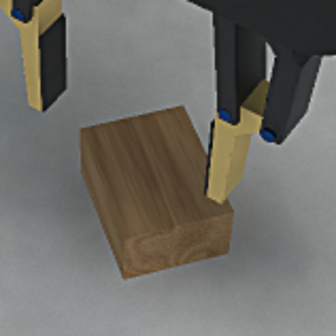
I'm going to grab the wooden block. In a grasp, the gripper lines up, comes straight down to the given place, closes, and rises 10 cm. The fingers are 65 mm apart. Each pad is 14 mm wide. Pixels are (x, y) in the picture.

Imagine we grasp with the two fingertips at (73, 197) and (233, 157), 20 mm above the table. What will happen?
It's held firmly, and lifts cleanly.
